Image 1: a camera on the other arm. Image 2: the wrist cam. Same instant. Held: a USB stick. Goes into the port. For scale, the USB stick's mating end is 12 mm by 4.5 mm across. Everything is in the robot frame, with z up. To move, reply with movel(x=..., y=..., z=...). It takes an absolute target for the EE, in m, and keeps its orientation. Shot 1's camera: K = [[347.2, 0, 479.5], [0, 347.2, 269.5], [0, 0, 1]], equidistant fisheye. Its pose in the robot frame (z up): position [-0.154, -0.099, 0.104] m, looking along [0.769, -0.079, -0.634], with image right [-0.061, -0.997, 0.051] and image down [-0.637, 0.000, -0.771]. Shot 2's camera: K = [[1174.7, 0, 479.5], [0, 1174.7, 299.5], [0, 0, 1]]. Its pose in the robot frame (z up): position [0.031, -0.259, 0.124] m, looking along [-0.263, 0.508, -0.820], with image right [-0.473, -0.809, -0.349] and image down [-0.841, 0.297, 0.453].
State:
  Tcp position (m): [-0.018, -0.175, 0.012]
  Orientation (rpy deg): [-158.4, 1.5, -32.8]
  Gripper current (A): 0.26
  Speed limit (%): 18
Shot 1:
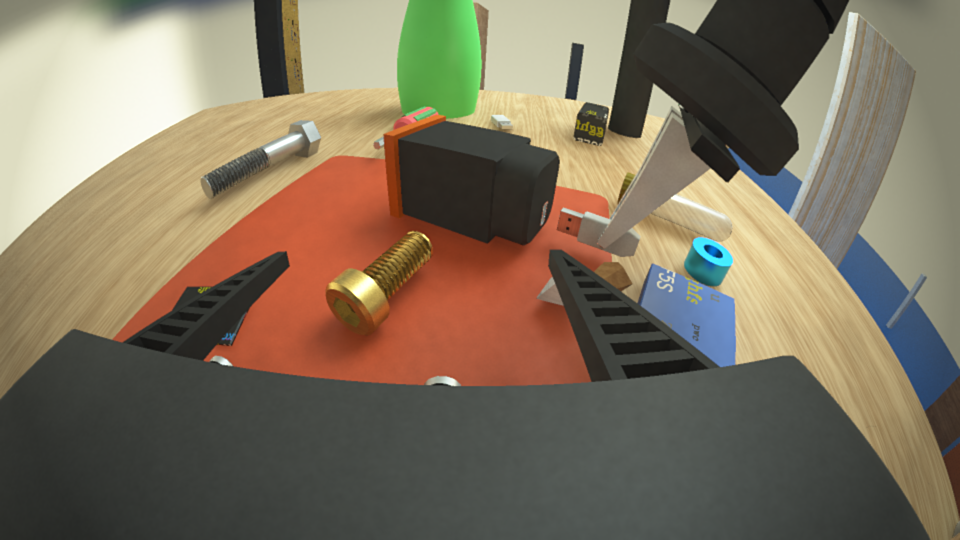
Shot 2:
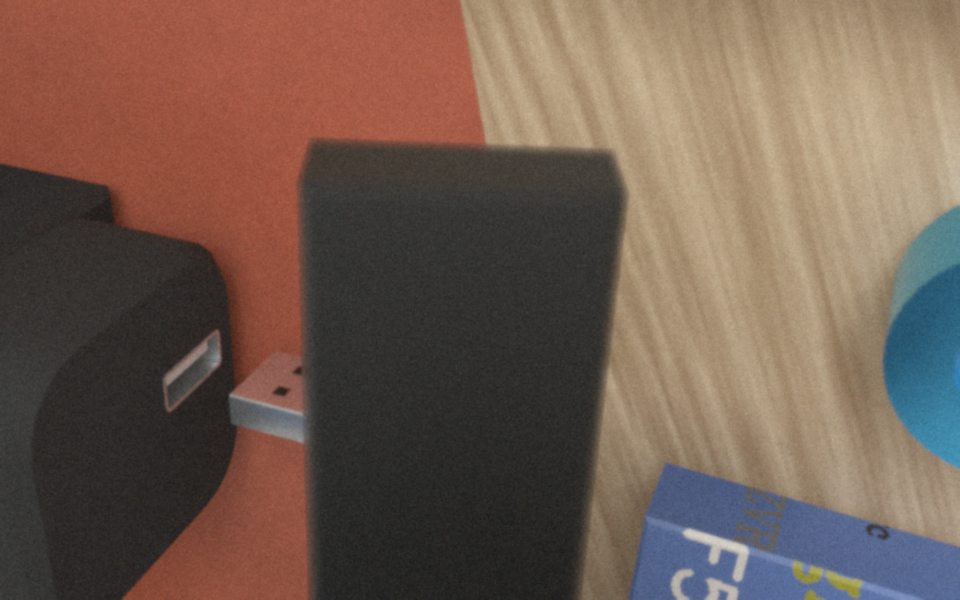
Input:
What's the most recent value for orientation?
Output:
[-158.4, 1.5, -32.8]
